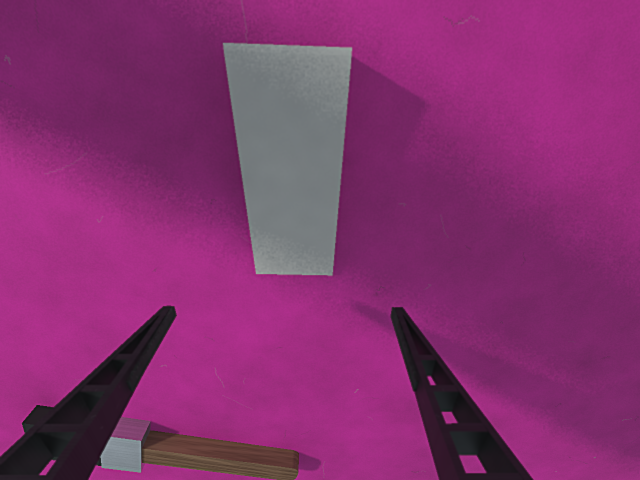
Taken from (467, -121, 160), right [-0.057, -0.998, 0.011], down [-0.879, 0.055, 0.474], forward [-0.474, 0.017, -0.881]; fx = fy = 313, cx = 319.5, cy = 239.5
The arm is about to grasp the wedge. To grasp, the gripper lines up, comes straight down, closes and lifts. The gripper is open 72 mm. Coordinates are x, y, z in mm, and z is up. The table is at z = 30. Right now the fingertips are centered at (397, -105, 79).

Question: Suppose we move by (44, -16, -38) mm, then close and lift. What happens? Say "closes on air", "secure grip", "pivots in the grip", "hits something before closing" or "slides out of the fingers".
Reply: secure grip

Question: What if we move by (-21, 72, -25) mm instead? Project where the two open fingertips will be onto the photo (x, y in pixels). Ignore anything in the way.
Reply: (48, 317) and (213, 318)

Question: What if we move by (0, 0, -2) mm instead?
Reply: (177, 307) and (390, 308)

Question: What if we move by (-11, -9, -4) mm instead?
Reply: (212, 325) and (411, 326)

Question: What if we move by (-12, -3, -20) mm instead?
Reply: (210, 300) and (386, 301)

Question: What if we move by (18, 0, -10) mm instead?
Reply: (172, 248) and (387, 250)

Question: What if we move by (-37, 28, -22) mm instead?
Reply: (155, 344) and (314, 344)

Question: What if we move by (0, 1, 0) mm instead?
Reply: (172, 310) and (387, 311)
